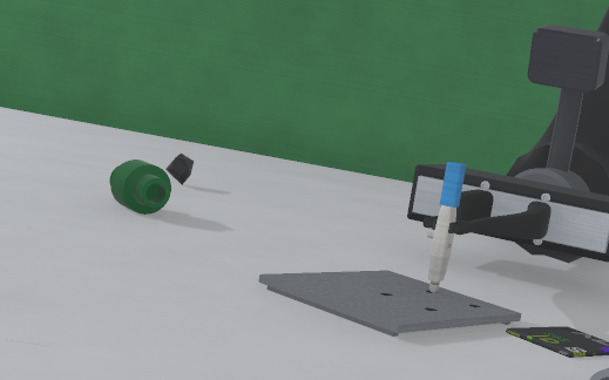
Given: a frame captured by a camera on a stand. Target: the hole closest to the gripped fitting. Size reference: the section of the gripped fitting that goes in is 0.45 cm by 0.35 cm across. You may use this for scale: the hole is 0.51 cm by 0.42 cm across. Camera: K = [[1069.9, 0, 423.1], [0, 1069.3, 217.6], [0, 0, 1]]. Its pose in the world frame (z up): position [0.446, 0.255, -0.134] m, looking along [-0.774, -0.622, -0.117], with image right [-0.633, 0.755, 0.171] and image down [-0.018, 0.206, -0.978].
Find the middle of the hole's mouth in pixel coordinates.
(431, 292)
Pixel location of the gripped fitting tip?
(433, 292)
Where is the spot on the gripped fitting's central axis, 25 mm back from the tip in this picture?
(443, 236)
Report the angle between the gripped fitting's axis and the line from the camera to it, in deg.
79°
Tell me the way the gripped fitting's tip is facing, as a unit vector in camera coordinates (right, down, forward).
[-0.17, 0.98, 0.12]
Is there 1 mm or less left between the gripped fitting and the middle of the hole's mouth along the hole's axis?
yes
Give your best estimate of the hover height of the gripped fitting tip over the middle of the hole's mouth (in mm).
0.2 mm
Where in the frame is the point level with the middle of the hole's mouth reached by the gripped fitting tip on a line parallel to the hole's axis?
(433, 292)
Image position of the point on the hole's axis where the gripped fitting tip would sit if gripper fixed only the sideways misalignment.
(431, 291)
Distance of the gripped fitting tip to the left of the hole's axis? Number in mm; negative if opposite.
-0.9
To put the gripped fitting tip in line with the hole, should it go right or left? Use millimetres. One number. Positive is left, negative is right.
+0.9
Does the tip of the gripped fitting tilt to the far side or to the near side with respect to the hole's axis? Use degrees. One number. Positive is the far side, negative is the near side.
0
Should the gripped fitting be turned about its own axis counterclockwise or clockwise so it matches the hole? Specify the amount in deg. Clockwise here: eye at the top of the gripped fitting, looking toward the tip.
Can't tell exactly from this view: somewhere between 46° clockwise and 8° counterclockwise. I'd look again from closer, or from another side.
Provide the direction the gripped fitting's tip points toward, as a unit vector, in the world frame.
[0.00, 0.00, -1.00]
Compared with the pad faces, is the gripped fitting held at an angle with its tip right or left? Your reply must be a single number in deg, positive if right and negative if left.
0
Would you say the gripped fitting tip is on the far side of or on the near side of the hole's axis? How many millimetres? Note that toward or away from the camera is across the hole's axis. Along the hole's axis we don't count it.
Can't tell exactly from this view: probably between 9.0 mm to the near side and 3.0 mm to the far side. I'd look again from closer, or from another side.
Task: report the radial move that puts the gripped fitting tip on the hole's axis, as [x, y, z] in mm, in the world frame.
[0.1, -1.1, 0.0]
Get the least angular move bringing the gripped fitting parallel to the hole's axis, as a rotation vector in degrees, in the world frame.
[0, 0, 0]
